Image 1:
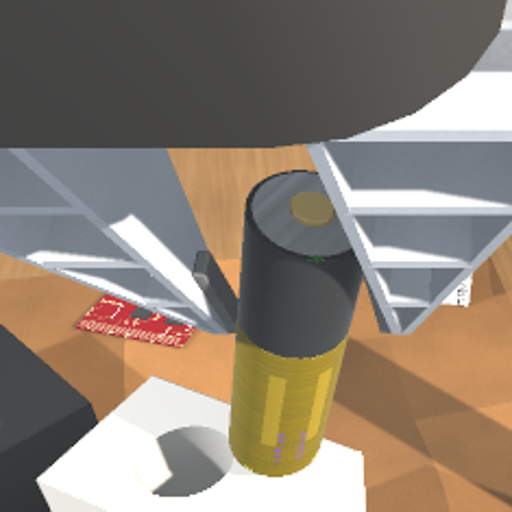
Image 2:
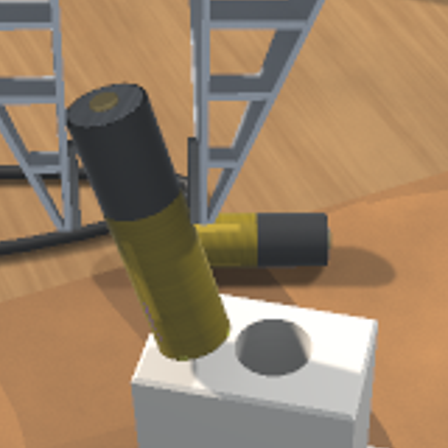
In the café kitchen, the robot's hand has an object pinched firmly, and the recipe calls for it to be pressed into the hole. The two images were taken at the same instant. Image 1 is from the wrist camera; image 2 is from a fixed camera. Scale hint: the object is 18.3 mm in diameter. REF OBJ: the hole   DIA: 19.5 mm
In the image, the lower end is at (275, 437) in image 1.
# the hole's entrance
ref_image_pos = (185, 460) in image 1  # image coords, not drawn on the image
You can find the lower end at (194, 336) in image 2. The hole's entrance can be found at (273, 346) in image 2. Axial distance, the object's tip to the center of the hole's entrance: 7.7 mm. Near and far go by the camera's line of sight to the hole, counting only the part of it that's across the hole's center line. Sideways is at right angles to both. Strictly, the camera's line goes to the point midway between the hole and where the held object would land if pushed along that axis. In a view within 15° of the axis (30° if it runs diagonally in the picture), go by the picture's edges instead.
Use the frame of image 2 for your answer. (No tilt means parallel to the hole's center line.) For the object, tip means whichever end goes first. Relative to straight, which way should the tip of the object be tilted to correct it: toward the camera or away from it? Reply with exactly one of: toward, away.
away
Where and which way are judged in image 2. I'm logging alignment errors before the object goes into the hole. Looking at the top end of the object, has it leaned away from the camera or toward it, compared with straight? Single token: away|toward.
away
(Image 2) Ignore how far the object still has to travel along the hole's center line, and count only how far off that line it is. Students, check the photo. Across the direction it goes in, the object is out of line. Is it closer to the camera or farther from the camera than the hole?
Closer
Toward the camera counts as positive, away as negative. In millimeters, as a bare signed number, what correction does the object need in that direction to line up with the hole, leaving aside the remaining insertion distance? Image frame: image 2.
-2.9
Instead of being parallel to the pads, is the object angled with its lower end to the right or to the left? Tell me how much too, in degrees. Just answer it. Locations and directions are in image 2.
17° right
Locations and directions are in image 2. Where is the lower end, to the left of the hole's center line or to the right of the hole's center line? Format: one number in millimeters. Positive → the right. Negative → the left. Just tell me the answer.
-19.2
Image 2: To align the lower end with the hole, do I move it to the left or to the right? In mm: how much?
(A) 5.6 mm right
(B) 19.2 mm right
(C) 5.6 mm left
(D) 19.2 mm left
B
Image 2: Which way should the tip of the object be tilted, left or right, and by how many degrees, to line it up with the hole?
Left, 14 degrees
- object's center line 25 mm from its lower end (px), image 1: (286, 368)
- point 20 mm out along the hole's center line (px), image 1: (165, 392)
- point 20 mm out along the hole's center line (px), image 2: (273, 290)
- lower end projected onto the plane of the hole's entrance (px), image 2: (196, 357)
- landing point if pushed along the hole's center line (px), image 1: (280, 462)
